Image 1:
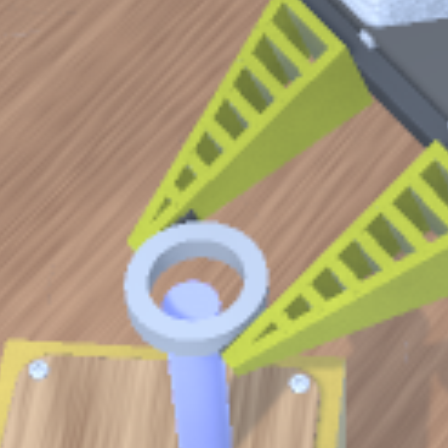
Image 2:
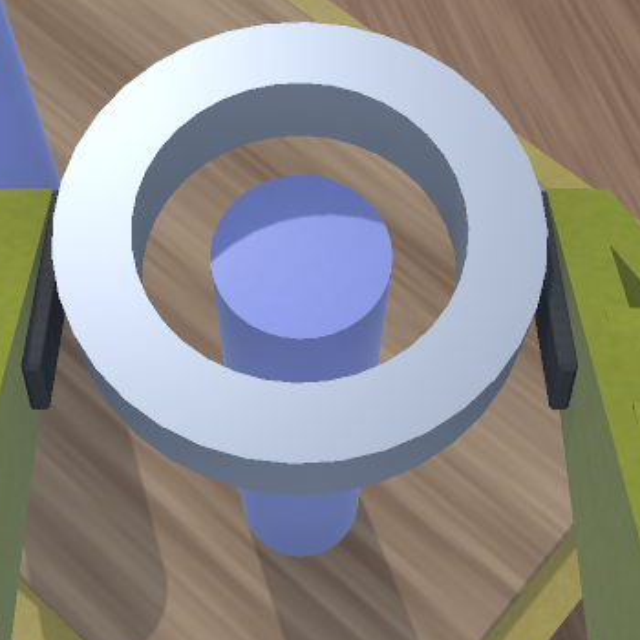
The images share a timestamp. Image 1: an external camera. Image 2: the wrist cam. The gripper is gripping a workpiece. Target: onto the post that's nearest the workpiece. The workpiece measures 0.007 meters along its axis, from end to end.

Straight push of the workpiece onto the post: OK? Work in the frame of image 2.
Yes. It's lined up and straight, so guide it straight on.
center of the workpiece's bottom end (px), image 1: (198, 297)
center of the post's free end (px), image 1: (190, 305)
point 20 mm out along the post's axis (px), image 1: (185, 253)
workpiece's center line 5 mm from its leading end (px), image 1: (196, 284)
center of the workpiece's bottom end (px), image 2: (299, 270)
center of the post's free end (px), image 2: (301, 254)
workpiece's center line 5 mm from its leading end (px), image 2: (299, 238)
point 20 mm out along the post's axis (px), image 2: (302, 102)
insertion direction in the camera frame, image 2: [0.00, 0.46, 0.89]
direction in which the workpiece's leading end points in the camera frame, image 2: [0.00, 0.46, 0.89]
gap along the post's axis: 1.5 mm
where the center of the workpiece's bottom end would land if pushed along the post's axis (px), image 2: (299, 279)
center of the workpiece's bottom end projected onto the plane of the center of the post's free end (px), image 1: (198, 301)
